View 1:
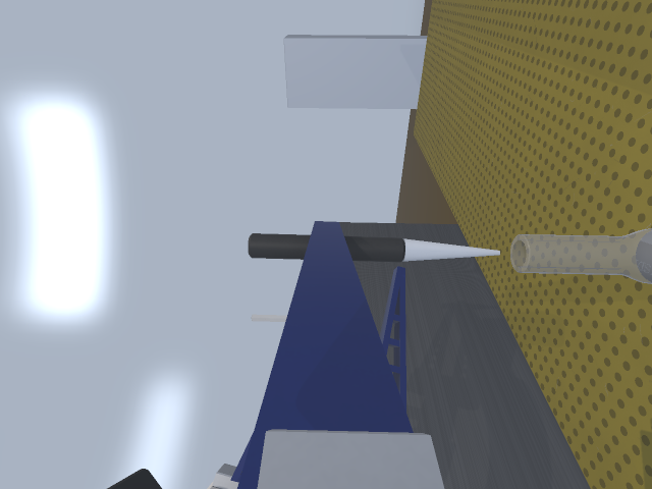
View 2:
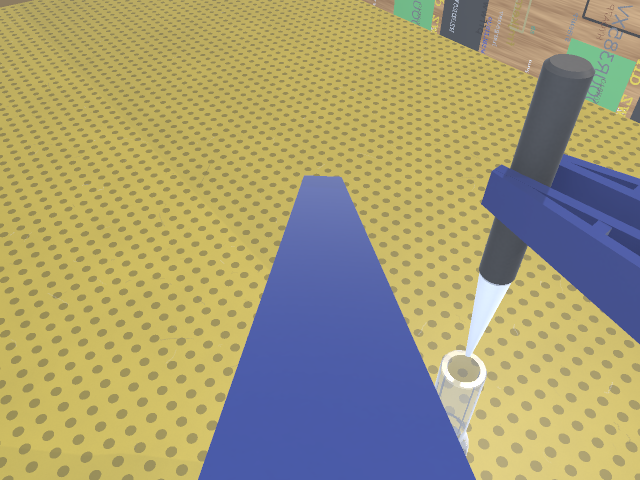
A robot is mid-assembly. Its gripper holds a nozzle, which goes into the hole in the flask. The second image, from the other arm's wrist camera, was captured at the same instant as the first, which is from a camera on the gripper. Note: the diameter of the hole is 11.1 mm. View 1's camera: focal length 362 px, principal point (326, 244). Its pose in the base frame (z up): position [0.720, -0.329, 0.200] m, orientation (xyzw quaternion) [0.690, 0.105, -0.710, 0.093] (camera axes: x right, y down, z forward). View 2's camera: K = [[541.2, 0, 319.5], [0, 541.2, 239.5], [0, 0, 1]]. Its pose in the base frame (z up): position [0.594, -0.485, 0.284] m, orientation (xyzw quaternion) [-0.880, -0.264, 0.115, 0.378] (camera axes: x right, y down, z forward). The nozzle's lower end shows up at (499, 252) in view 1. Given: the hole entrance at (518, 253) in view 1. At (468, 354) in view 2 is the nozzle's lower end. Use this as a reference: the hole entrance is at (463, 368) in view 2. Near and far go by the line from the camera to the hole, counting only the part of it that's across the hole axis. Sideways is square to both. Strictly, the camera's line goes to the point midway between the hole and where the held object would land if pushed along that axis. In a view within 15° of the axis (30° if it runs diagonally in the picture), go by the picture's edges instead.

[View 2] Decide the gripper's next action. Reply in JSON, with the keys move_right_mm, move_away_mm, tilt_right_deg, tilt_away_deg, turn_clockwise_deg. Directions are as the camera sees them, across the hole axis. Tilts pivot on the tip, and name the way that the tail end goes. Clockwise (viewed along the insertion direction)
{"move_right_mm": 0.0, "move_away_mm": -0.1, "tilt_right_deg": -1, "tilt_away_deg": -1, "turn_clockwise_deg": 0}

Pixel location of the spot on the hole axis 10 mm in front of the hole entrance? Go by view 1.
(494, 253)

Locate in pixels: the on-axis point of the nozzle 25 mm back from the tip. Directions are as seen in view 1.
(437, 251)

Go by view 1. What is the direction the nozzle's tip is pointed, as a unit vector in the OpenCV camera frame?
[1.00, 0.03, -0.01]

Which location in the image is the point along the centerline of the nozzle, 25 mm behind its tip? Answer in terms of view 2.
(485, 305)

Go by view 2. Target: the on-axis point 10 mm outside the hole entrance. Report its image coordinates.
(469, 351)

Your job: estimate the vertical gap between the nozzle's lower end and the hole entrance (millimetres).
8 mm

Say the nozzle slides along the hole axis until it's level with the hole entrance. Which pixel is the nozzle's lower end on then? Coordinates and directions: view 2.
(463, 368)

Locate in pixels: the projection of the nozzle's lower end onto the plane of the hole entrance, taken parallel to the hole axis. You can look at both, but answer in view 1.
(518, 253)
